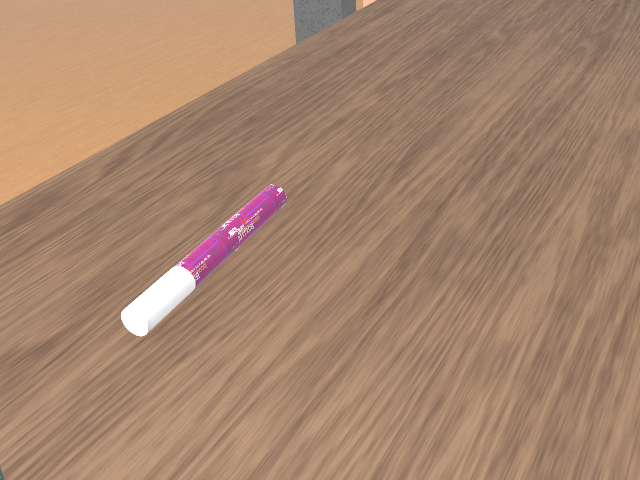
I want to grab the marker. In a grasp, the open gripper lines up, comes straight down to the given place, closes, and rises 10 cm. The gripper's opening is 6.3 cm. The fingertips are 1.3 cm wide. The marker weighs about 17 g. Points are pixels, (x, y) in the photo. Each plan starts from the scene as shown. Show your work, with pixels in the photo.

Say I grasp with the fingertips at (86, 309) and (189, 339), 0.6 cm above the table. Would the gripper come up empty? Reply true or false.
Way in: clear.
The fingers overlap it by 1.0 cm from their tips.
Width at the pads: 1.5 cm
Once gripped, the pads press on it head-on.
Weight: about 17 g
Center of mass: (213, 251), 6.7 cm horizontally from the middle of where it's gripped
The pads can hold that.
Answer: false

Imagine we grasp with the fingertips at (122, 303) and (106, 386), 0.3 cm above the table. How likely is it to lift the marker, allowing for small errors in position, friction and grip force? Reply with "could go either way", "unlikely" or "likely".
Way in: clear.
The fingers overlap it by 1.1 cm from their tips.
They only catch its edge, so the first finger pushes it aside.
Answer: unlikely
